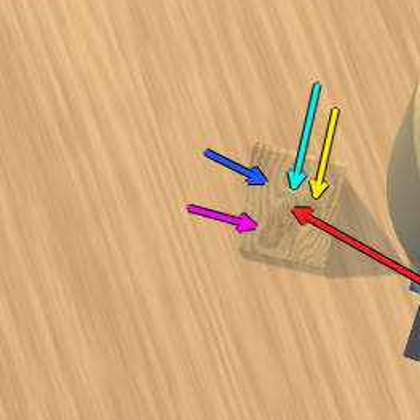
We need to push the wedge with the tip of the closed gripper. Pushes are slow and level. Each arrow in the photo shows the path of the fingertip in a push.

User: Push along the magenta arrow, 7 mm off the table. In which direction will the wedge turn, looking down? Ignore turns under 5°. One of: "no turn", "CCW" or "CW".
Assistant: CCW
